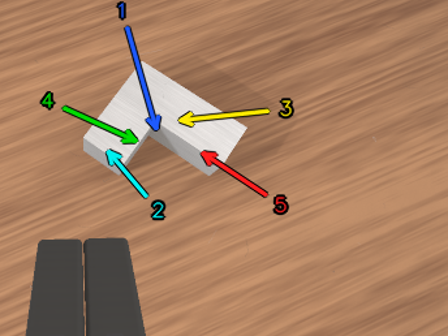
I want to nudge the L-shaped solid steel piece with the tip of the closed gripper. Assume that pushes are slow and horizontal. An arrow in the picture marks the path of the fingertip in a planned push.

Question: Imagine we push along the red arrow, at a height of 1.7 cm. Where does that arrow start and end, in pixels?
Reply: From [265, 194] to [203, 153]

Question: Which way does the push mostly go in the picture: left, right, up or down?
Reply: left

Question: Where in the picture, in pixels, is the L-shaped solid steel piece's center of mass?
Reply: [157, 124]

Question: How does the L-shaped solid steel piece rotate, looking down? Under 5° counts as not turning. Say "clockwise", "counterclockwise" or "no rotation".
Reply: no rotation
